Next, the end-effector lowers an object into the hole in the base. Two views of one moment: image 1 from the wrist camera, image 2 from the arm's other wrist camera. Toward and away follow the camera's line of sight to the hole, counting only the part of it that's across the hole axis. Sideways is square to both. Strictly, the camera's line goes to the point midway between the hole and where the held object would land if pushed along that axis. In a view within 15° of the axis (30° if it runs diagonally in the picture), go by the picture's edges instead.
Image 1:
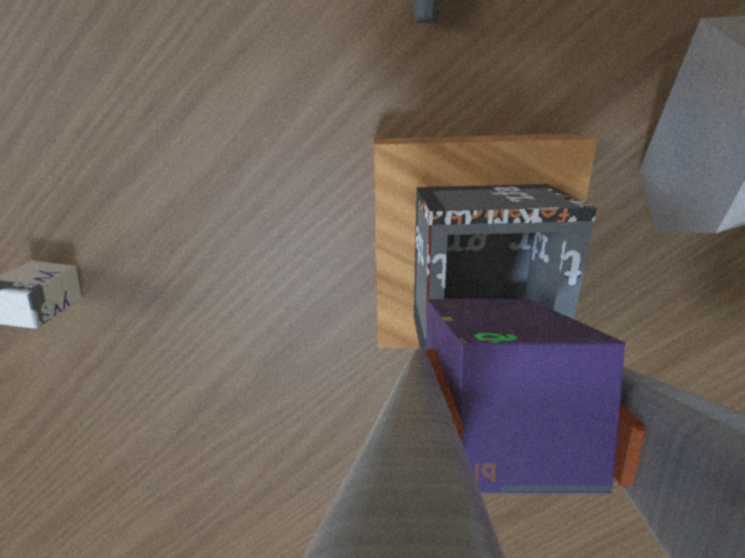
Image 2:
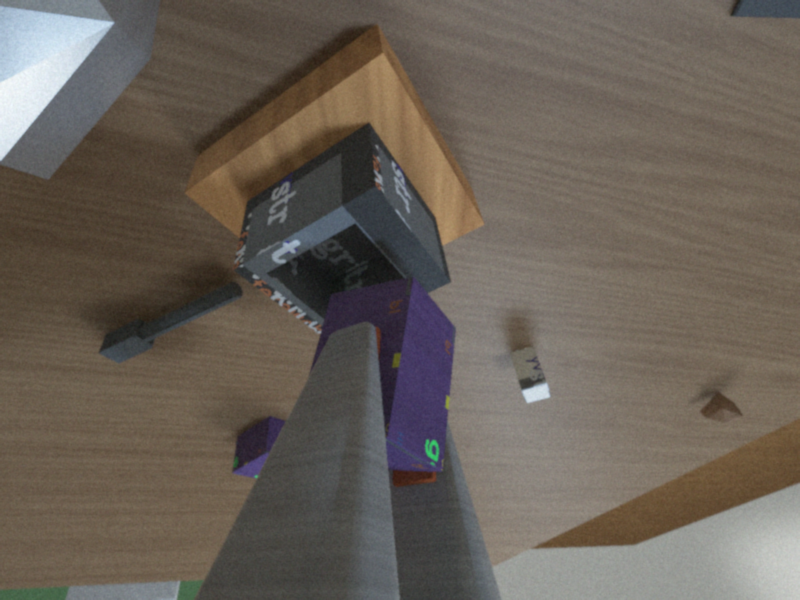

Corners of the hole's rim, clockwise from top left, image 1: [447, 234], [567, 231], [549, 335], [441, 337]
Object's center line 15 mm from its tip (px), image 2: [387, 355]
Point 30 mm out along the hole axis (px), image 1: [540, 343]
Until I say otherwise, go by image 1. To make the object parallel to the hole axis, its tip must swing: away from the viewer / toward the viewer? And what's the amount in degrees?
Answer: Toward, 14 degrees
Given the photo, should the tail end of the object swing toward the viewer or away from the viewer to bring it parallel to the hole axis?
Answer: Away
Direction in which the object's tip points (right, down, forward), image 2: [0.15, -0.84, 0.52]
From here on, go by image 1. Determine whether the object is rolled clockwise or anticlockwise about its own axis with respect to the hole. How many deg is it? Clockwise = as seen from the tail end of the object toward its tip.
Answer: Clockwise, 1 degree
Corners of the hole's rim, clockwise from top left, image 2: [265, 273], [355, 223], [413, 287], [332, 326]
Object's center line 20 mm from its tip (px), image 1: [498, 373]
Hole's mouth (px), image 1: [501, 287]
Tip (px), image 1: [476, 348]
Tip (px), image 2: [395, 310]
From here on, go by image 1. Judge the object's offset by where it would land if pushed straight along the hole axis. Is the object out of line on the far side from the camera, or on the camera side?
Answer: On the far side from the camera, 6 mm.
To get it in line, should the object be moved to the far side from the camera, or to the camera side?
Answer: To the camera side, 6 mm.
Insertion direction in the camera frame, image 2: [-0.10, -0.76, 0.64]
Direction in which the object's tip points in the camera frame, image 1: [0.00, -0.14, 0.99]
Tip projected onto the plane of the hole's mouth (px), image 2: [391, 280]
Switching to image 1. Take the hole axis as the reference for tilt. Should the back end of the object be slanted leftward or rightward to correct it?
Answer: It should be slanted leftward.
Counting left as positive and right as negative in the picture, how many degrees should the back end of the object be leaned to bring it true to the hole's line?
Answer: 8°
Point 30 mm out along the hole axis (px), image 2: [344, 361]
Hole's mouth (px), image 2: [342, 280]
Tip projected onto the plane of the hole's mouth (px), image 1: [466, 325]
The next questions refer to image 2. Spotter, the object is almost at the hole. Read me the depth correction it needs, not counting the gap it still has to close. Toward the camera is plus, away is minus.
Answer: +1 mm
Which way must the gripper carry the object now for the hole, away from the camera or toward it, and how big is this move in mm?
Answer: Toward the camera, 1 mm.
